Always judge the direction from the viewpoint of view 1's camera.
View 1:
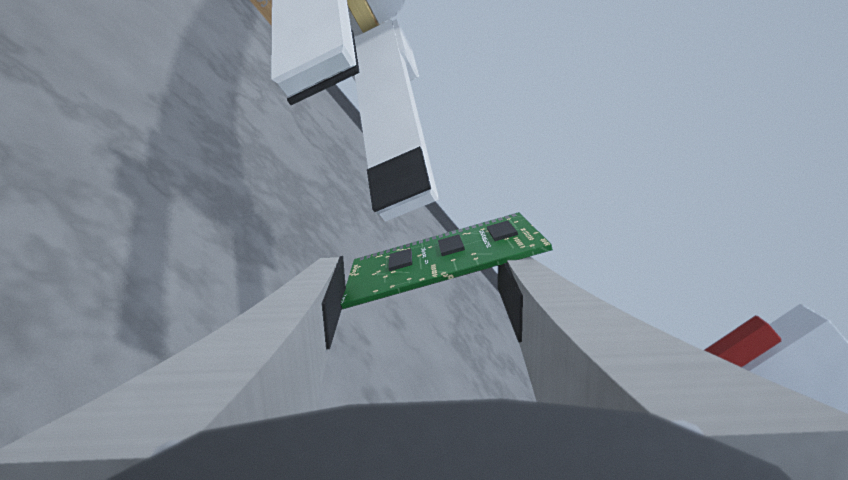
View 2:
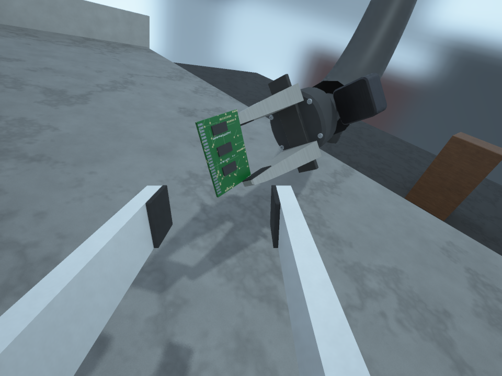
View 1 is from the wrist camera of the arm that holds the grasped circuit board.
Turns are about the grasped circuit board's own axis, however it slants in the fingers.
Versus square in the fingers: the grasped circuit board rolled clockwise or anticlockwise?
Anticlockwise
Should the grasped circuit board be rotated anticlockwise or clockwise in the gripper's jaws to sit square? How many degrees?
Clockwise, 14°
